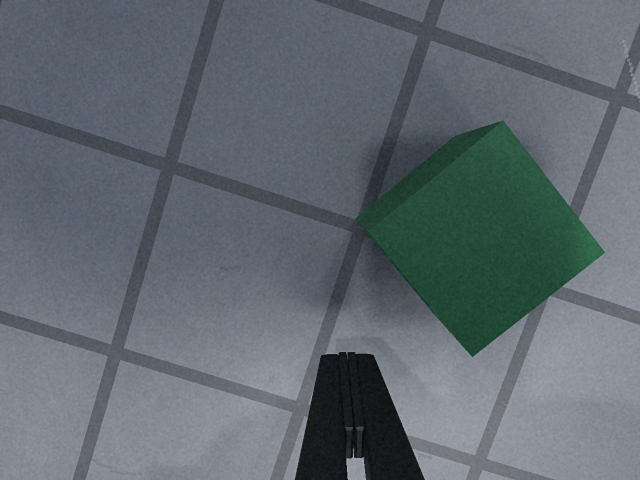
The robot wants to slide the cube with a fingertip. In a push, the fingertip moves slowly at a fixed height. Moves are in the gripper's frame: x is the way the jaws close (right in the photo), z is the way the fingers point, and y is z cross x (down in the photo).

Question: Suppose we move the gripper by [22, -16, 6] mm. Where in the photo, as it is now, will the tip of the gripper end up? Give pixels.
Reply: [462, 275]

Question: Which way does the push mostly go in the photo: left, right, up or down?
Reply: right

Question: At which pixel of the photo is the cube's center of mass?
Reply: [462, 233]

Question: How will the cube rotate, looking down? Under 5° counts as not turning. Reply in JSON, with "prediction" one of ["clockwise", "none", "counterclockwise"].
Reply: {"prediction": "counterclockwise"}
